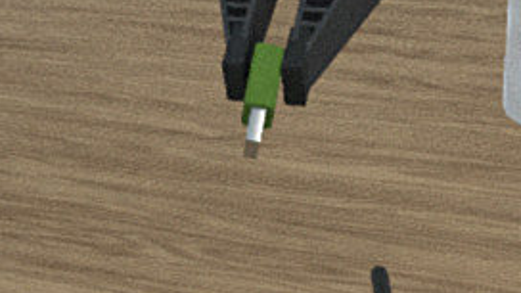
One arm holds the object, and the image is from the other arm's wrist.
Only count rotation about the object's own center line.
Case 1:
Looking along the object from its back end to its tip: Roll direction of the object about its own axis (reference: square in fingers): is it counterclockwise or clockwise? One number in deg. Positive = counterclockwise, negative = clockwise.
13
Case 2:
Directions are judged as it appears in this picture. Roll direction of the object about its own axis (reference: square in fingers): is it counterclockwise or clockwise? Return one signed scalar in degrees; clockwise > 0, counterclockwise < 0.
13
